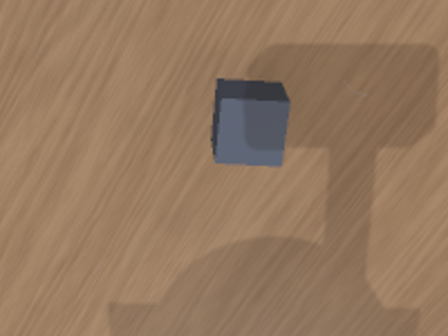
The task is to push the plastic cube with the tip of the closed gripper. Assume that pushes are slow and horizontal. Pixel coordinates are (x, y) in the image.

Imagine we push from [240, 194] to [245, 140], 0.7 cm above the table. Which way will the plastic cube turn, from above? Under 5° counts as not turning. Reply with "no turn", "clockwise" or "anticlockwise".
no turn
